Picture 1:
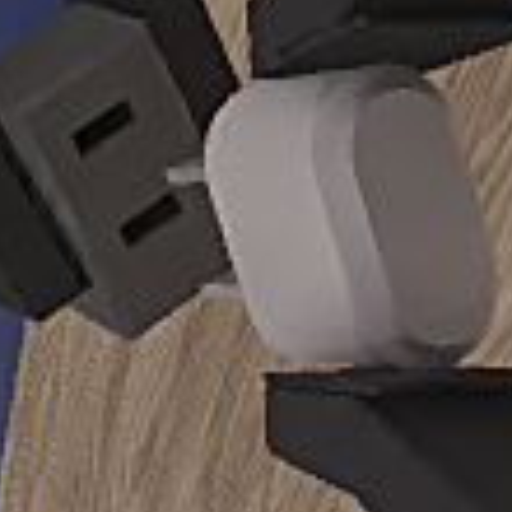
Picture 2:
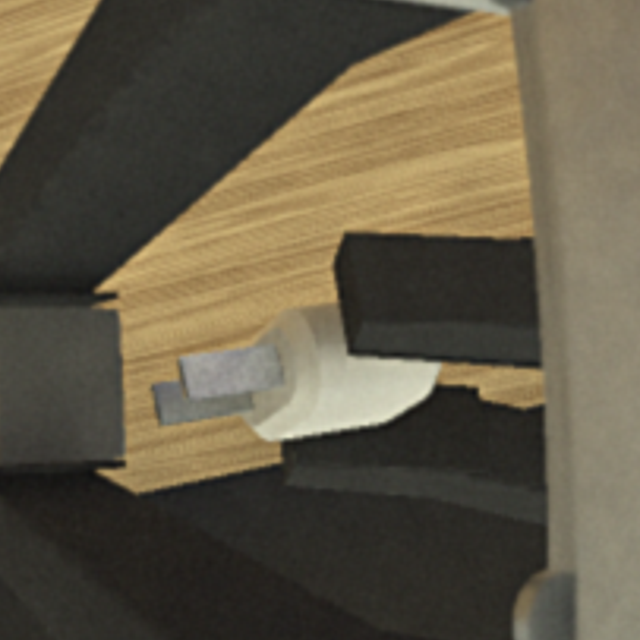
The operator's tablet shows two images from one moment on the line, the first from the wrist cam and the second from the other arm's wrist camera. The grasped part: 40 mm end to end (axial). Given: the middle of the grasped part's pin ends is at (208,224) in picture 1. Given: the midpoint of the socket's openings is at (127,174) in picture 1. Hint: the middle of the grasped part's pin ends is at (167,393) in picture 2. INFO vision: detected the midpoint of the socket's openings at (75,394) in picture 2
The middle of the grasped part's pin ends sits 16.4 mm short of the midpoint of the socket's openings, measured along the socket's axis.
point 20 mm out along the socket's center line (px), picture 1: (215,212)
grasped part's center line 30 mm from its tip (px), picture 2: (348,366)
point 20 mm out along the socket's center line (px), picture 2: (197,392)
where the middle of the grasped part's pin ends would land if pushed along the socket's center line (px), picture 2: (66,395)
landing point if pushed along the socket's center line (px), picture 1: (137,192)

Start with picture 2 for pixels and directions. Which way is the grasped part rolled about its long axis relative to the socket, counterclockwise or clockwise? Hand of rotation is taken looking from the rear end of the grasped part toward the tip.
clockwise

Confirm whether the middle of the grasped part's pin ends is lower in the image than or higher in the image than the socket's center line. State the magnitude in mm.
lower, 0.1 mm

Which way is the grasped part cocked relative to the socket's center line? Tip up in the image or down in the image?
down

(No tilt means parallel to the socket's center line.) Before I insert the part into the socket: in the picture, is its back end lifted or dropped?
Lifted

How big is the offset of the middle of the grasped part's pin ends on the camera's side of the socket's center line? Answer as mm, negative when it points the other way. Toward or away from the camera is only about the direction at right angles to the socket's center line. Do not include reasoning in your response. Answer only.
-2.5

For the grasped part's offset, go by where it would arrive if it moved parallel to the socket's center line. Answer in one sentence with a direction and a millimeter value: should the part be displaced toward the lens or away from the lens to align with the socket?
It should be displaced 2.5 mm toward the lens.

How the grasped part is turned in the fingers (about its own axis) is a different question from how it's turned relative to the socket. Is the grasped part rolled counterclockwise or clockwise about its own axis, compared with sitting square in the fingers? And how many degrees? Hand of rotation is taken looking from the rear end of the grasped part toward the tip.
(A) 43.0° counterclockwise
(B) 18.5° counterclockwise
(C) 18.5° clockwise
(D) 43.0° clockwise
B

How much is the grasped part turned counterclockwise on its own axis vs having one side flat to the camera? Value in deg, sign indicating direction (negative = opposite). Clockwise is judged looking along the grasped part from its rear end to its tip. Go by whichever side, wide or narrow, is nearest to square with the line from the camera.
-13.8

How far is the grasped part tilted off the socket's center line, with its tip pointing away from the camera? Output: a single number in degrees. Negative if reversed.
+11.9

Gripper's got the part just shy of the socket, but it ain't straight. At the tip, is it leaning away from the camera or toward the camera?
Away
